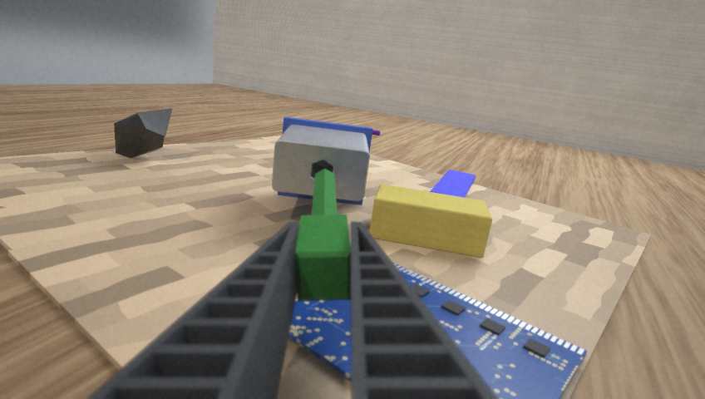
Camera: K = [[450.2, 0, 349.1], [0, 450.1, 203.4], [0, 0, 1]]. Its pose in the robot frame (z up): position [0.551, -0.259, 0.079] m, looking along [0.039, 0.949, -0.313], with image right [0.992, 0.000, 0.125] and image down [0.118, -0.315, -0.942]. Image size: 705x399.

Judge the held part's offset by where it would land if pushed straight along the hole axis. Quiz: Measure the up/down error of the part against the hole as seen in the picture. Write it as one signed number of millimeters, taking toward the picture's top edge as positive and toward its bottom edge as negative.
-1.7 mm
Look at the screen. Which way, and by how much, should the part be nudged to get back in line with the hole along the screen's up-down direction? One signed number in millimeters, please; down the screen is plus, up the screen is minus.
-1.7 mm
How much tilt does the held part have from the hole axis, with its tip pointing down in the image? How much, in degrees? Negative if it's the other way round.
-0.3
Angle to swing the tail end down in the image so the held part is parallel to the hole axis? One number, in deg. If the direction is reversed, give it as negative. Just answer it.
-0.3
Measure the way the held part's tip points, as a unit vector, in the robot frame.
[-0.05, 1.00, 0.00]
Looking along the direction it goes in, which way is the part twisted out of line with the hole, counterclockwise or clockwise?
It's twisted 7.2° counterclockwise out of line.
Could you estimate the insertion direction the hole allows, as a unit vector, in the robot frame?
[0.00, 1.00, 0.00]
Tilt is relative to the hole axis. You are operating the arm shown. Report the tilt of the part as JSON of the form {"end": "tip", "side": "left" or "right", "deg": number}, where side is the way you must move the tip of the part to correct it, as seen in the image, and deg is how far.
{"end": "tip", "side": "right", "deg": 2.8}
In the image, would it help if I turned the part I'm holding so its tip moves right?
Yes
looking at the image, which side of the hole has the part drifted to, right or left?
right
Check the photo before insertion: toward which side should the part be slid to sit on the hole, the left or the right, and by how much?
The left, 1.6 mm
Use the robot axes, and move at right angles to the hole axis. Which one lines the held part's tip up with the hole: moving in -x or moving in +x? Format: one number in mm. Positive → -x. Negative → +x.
1.8
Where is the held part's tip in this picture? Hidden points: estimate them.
(324, 179)
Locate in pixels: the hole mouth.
(322, 171)
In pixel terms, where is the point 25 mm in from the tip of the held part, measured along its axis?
(324, 197)
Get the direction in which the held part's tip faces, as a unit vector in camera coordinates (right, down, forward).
[-0.05, -0.32, 0.95]
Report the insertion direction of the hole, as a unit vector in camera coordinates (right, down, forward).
[0.00, -0.32, 0.95]
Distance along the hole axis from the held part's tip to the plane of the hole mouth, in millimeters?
Can't tell exactly from nearly end-on: roughly 0 to 9 mm. A side view would help.
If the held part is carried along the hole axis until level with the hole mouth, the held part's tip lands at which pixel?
(325, 175)
